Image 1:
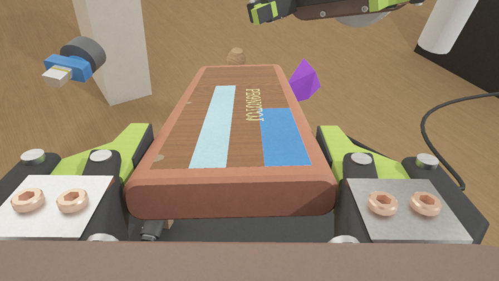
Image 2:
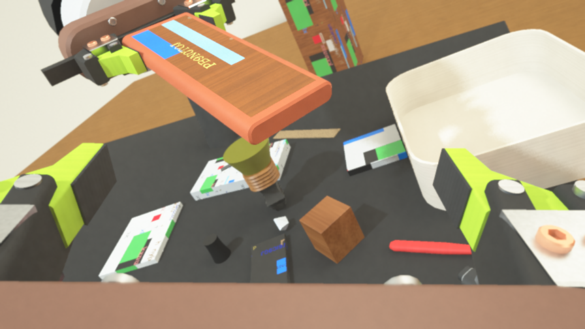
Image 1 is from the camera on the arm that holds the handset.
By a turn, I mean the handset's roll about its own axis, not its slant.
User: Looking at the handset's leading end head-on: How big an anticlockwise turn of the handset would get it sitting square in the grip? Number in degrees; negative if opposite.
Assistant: 2
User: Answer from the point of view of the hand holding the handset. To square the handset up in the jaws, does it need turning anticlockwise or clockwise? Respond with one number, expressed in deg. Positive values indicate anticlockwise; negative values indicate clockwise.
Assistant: -2
